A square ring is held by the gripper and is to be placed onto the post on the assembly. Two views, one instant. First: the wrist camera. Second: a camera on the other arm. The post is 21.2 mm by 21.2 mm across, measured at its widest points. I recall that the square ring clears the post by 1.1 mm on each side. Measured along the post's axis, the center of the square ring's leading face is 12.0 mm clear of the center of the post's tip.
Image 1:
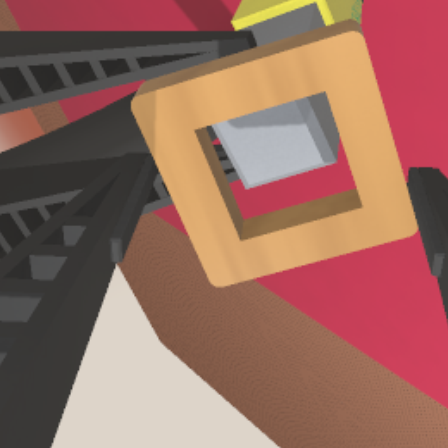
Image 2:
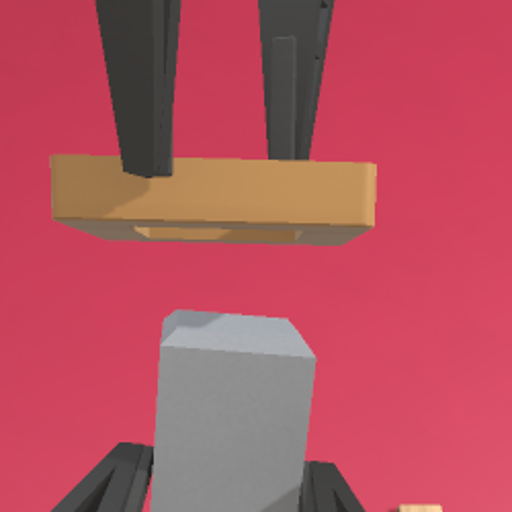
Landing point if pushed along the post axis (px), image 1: (289, 119)
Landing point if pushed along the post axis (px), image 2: (213, 315)
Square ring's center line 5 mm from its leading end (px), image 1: (281, 163)
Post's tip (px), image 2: (235, 323)
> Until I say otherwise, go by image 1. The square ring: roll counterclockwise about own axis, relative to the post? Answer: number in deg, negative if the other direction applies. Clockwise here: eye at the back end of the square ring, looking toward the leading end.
-5
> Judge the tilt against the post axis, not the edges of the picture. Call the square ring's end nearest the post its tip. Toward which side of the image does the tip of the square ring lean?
Left
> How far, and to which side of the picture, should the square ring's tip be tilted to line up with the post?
4° to the right
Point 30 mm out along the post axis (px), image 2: (254, 104)
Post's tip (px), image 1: (269, 140)
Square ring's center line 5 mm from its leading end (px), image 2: (220, 199)
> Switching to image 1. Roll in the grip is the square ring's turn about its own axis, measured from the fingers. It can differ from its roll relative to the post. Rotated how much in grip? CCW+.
+21°
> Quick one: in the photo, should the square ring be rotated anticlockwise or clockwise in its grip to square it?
It should be rotated clockwise in its grip.
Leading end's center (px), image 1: (282, 151)
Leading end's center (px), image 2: (219, 234)
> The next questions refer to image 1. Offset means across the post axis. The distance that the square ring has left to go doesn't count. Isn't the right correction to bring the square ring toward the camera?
No
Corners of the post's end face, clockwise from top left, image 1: (213, 118), (291, 92), (323, 162), (248, 184)
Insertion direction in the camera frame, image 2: [-0.10, 0.95, 0.30]
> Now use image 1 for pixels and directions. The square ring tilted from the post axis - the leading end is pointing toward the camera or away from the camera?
Away
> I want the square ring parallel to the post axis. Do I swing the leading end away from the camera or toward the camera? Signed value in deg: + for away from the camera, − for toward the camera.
-8
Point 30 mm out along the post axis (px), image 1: (243, 231)
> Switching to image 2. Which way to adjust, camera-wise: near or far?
Near.
